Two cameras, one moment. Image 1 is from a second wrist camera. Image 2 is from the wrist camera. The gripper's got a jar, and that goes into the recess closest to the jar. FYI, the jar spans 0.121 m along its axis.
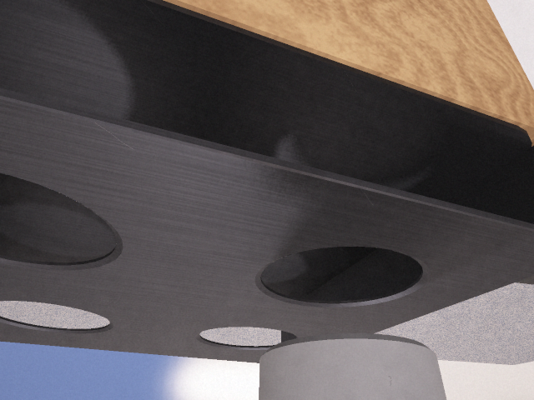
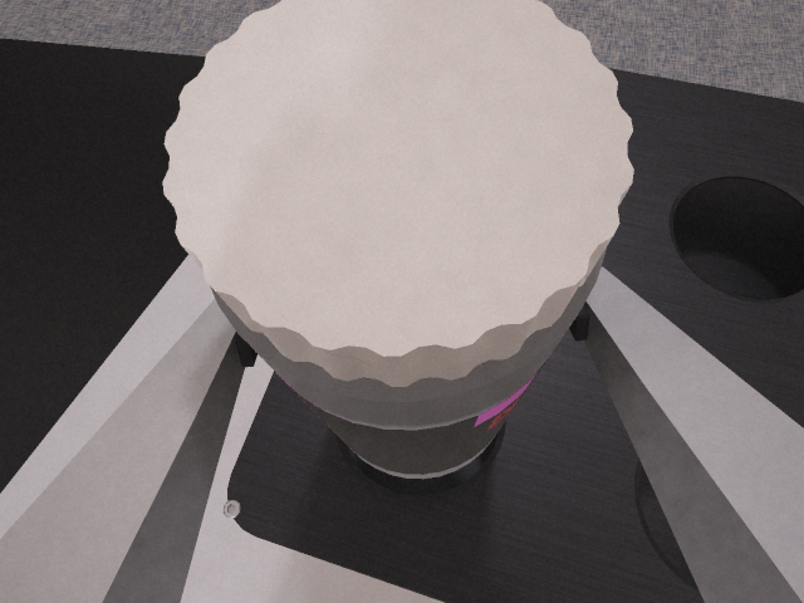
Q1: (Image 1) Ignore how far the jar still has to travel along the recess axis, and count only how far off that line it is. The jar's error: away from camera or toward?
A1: Away from the camera.
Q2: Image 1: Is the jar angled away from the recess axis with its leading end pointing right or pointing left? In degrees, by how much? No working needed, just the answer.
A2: left, 1°
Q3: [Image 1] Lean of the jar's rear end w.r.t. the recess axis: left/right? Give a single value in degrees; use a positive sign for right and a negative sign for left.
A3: +1
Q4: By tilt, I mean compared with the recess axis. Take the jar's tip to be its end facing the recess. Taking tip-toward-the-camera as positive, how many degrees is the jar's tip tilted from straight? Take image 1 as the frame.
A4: -3 degrees
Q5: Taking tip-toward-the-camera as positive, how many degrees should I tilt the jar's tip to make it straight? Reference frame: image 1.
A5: 3 degrees
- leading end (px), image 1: [344, 355]
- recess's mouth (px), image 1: [339, 282]
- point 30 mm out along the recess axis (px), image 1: [347, 375]
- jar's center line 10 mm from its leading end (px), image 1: [347, 389]
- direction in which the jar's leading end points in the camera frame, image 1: [0.02, -0.82, 0.57]
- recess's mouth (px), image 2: [419, 410]
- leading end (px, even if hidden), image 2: [417, 387]
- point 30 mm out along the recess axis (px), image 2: [417, 385]
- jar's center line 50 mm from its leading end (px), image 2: [412, 335]
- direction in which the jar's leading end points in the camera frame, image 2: [0.05, 0.38, 0.93]
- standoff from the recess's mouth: 24 mm
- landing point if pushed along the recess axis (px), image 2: [419, 406]
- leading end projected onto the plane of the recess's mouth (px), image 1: [338, 284]
